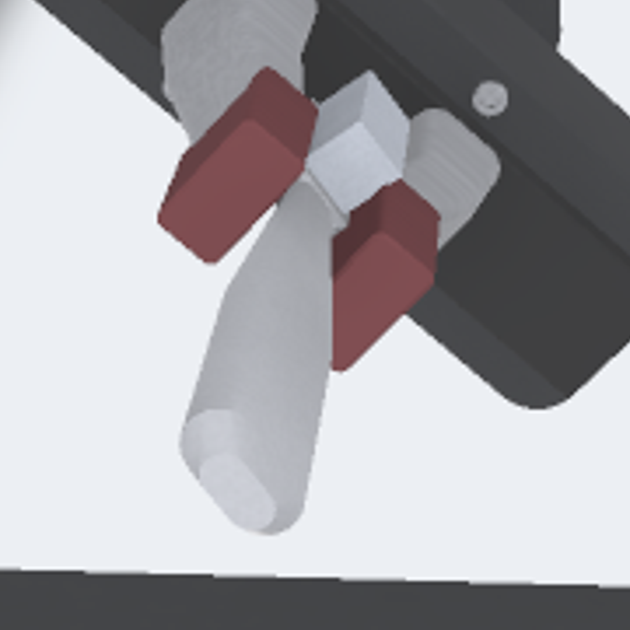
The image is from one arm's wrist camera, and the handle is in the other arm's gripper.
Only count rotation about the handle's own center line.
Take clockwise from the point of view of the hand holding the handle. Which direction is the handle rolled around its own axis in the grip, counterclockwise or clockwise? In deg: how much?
Counterclockwise, 12.4 degrees
